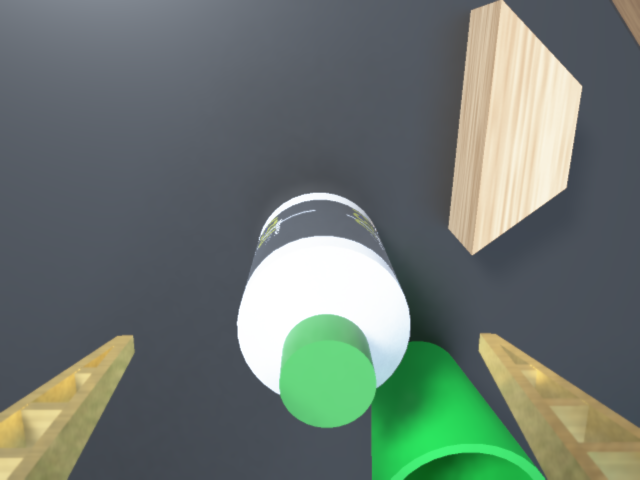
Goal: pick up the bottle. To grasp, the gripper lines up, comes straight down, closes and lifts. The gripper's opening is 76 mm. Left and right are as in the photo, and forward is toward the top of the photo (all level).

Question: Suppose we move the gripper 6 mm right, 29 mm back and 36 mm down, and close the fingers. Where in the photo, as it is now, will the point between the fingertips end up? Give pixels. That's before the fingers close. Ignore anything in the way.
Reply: (328, 376)

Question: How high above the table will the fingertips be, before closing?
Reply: 123 mm

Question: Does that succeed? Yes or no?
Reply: Yes

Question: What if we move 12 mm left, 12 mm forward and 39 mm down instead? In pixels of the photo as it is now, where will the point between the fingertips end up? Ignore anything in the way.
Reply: (263, 240)

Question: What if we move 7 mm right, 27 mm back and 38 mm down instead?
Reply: (331, 369)

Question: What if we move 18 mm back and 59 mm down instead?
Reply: (307, 314)

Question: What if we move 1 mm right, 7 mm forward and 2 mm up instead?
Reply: (311, 316)

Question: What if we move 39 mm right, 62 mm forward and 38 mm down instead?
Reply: (458, 51)

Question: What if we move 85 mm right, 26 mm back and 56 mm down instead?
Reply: (569, 337)
